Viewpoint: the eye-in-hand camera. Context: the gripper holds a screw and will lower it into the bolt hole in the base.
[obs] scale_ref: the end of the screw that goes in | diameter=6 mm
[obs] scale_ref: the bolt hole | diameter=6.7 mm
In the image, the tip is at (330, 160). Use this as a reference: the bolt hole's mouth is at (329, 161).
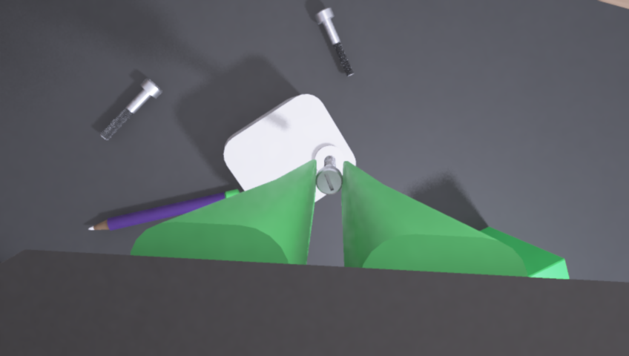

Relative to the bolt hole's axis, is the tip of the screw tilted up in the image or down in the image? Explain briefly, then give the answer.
Tip at (330, 160)
30 mm back along its center line: (329, 174)
If it were straight, that would be at (346, 167)
The difference has a component of 6.5 px down in the image
At about 2.21 px/mm, that's 6.5 / 2.21 = 2.9 mm
Its rear end leans asin(2.9 / 30) = 6° that way, so its tip points up in the image
So: up
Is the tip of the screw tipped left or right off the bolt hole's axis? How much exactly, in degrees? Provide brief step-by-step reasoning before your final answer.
Tip at (330, 160)
30 mm back along its center line: (329, 174)
If it were straight, that would be at (346, 167)
The difference has a component of 16.3 px left
At about 2.16 px/mm, that's 16.3 / 2.16 = 7.5 mm
Its rear end leans asin(7.5 / 30) = 14° that way, so its tip points right
So: 14° right
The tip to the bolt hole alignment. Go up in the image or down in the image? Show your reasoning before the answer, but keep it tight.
Tip at (330, 160), bolt hole at (329, 161)
Gap along the axis ≈ 23.7 mm
Pushed straight in, it lands at (320, 156)
Its miss has a component of 5.0 px up in the image
Scale that way ≈ 1.72 px/mm
Offset = 5.0 / 1.72 = 2.9 mm
So: down
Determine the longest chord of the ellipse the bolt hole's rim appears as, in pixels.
12
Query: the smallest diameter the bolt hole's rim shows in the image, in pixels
11
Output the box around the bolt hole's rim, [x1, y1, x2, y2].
[324, 155, 335, 166]
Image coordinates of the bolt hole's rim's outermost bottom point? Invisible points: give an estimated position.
(329, 166)
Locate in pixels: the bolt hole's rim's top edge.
(329, 155)
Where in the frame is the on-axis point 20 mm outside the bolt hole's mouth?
(338, 165)
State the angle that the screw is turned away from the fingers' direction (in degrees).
0
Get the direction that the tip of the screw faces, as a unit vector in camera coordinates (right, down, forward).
[0.05, -0.25, 0.97]
